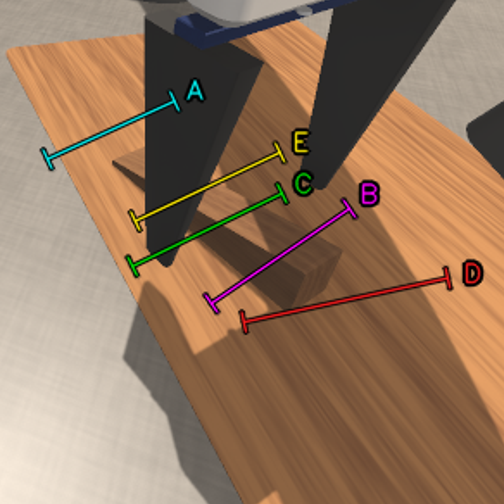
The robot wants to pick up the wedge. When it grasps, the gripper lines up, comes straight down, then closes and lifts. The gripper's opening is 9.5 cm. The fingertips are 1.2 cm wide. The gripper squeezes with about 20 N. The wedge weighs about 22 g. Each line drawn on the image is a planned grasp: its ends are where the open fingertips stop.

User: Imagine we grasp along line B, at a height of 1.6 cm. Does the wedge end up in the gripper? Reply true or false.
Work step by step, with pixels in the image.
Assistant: Open fingertips: (211, 303) and (349, 208)
Way in: clear.
The fingers overlap it by 0.6 cm from their tips.
Width at the pads: 2.4 cm
Once gripped, the pads press on it head-on.
Weight: about 22 g
Center of mass: (234, 226), 2.6 cm horizontally from the middle of where it's gripped
The pads can hold that.
Answer: true
